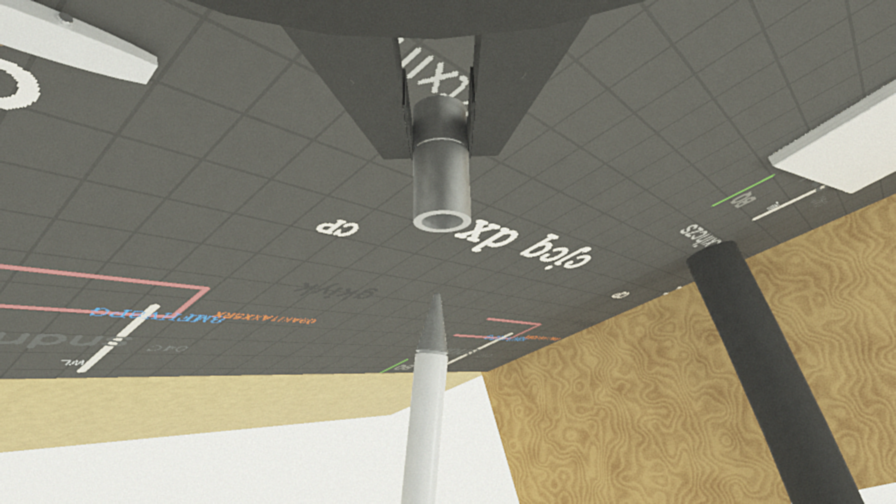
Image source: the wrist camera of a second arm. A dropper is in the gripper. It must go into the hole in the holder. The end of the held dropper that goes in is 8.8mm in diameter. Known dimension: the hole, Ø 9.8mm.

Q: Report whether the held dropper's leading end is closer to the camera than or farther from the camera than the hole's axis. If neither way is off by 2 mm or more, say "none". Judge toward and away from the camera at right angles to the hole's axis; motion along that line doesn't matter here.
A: farther
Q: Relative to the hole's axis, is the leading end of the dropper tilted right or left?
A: right
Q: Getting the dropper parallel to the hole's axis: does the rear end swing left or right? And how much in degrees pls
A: 6° right
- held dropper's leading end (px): (437, 293)
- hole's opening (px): (442, 221)
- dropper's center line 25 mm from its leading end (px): (429, 381)
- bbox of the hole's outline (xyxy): [421, 213, 463, 229]
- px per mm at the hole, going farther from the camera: 1.6
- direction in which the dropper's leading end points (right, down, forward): [0.08, -0.95, 0.31]
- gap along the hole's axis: 7.7 mm
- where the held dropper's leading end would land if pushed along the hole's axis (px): (436, 268)
